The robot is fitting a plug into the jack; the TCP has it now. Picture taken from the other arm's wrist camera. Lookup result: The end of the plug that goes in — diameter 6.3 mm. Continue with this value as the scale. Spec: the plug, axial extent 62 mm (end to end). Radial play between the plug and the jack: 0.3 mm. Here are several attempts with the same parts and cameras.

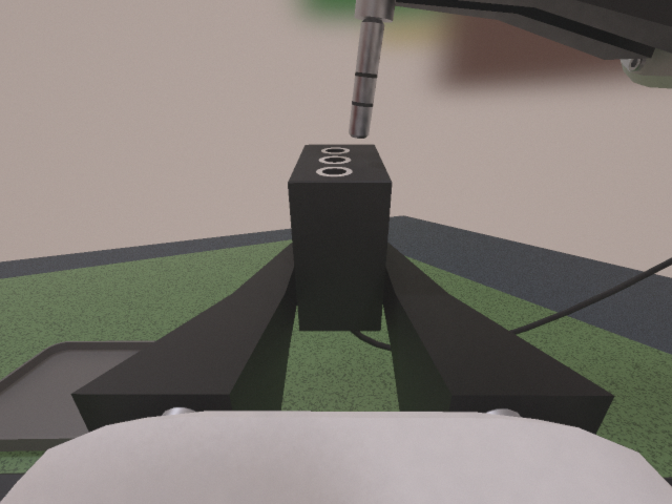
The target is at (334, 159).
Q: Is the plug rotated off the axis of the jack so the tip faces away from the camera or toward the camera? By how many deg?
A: 0°
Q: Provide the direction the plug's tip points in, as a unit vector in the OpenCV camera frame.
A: [-0.10, 0.87, 0.49]
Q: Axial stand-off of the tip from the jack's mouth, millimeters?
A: 7.0 mm

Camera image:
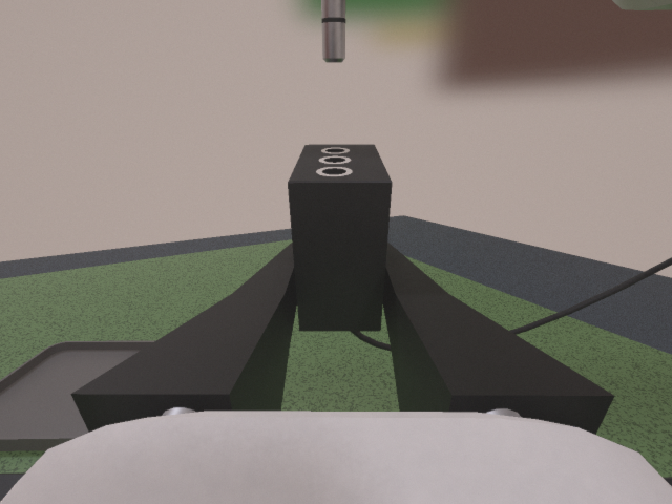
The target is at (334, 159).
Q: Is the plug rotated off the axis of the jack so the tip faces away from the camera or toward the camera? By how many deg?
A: 0°
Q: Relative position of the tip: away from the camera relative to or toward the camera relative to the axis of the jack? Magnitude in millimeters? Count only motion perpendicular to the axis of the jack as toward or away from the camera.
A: 0.0 mm
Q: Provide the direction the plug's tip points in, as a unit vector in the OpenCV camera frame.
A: [0.01, 0.87, 0.49]
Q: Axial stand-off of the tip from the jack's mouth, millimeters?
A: 27.0 mm

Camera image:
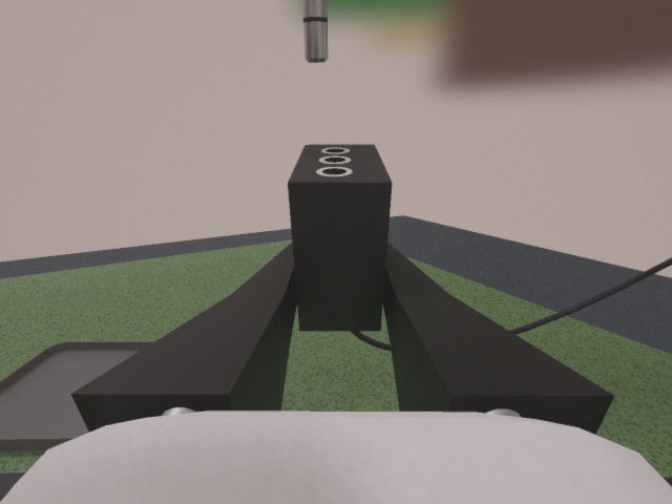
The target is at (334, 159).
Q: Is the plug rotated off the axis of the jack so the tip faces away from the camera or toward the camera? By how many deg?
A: 0°
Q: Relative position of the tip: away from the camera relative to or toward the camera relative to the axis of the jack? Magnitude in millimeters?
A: 1.3 mm toward
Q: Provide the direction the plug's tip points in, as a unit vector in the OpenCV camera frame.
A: [0.01, 0.87, 0.49]
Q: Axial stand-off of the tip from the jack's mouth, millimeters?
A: 27.0 mm

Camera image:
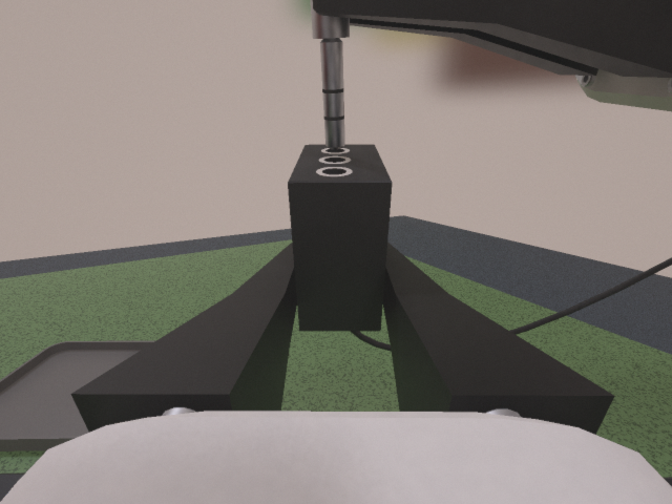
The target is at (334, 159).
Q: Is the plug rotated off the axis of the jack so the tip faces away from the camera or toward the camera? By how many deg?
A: 4° away
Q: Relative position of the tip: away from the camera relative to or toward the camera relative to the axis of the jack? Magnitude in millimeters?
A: 4.1 mm away
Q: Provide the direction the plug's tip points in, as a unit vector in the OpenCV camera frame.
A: [0.04, 0.83, 0.55]
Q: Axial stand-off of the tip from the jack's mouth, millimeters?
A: 3.0 mm

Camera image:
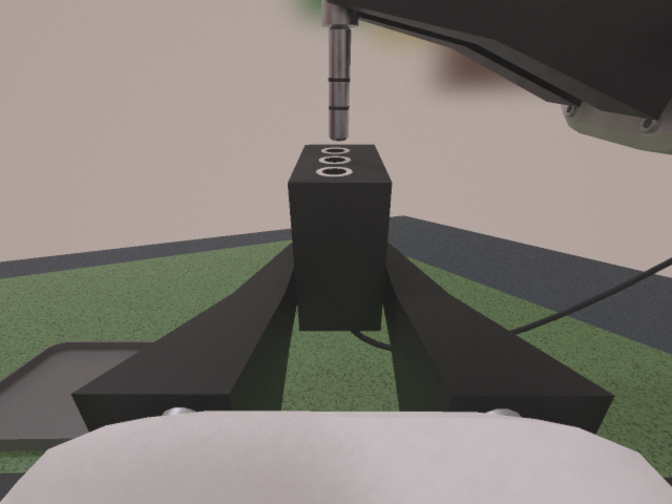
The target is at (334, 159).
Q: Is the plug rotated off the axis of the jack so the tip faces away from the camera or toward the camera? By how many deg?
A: 0°
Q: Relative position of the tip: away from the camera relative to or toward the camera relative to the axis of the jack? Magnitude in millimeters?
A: 2.9 mm away
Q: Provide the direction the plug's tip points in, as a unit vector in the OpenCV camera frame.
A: [-0.01, 0.87, 0.49]
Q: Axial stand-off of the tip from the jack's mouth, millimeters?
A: 5.7 mm

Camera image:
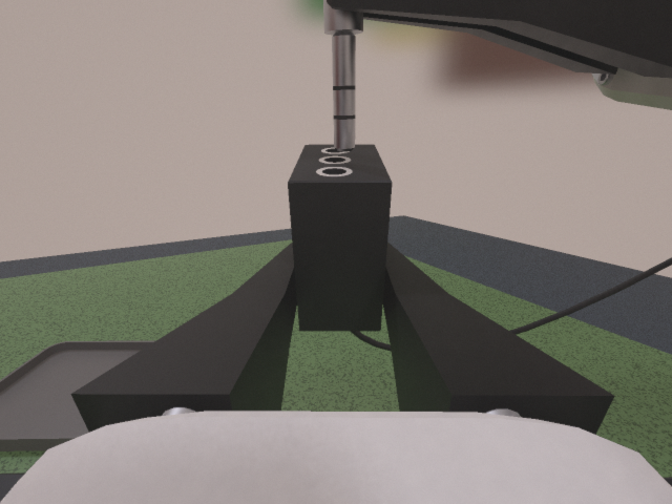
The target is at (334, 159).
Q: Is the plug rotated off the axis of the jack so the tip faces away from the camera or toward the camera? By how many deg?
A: 2° toward
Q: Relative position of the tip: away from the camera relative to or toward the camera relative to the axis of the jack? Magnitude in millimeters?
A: 3.9 mm toward
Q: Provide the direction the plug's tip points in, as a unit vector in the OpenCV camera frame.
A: [0.02, 0.89, 0.45]
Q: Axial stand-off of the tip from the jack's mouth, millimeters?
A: 3.8 mm

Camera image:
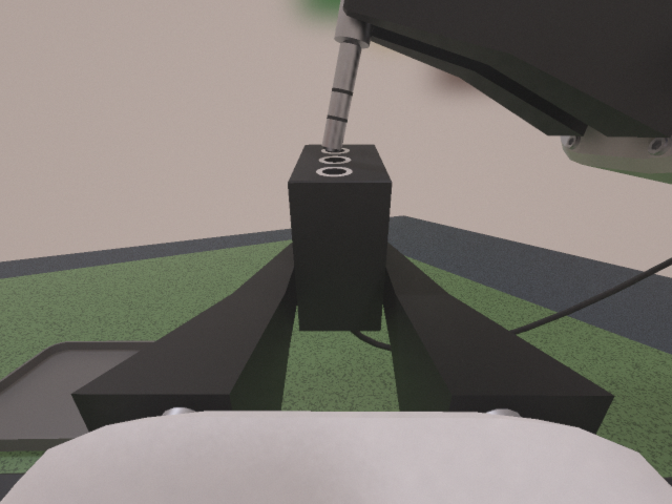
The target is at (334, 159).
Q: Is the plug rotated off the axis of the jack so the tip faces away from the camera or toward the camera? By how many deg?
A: 9° toward
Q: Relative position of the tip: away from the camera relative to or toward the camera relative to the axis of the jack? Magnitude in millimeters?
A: 0.3 mm toward
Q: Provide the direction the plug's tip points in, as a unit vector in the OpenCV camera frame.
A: [-0.20, 0.92, 0.34]
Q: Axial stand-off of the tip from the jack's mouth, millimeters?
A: 2.9 mm

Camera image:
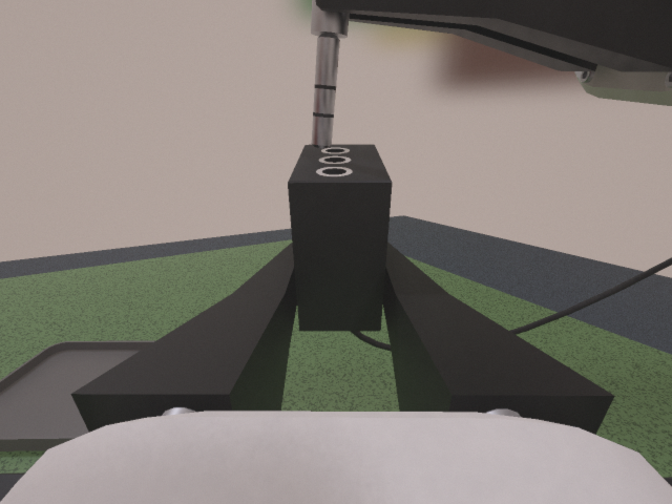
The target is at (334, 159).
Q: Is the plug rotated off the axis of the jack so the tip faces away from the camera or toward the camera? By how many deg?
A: 3° toward
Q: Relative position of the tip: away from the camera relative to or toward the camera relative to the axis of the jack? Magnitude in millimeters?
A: 0.8 mm away
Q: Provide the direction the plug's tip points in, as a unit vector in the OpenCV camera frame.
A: [-0.09, 0.90, 0.43]
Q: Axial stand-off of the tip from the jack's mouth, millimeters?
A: 3.9 mm
